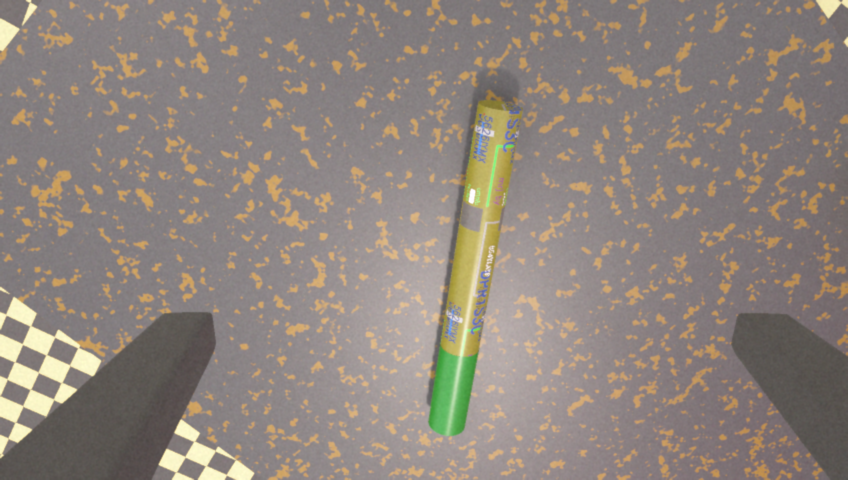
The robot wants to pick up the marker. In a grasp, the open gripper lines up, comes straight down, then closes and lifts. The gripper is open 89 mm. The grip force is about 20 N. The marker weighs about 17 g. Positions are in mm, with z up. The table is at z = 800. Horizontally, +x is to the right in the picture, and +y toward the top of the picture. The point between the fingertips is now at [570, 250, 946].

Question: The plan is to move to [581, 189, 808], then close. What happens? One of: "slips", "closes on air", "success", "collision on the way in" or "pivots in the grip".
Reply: success
